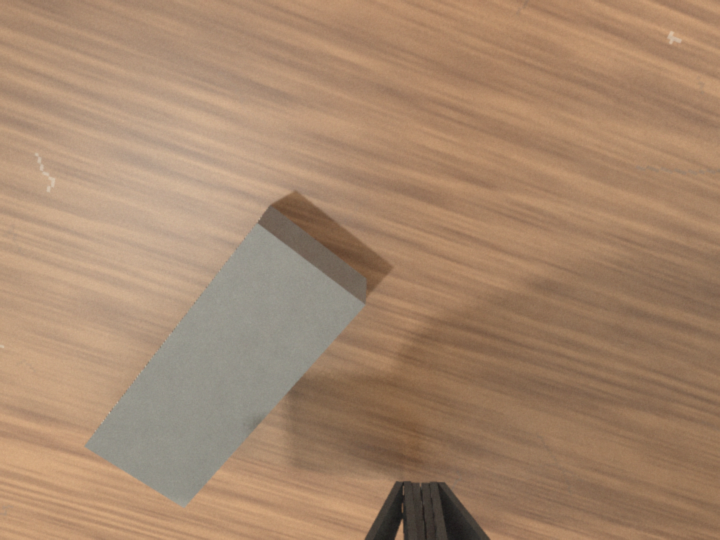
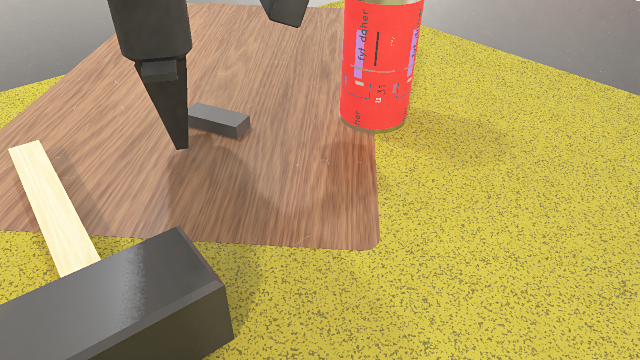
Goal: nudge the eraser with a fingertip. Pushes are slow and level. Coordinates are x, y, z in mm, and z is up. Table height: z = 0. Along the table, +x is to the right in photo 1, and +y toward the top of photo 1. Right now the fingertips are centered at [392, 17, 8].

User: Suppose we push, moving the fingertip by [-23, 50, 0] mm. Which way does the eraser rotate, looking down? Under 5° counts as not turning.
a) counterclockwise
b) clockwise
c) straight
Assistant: a

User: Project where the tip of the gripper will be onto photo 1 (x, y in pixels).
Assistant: [305, 278]

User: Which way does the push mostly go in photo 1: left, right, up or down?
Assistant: up
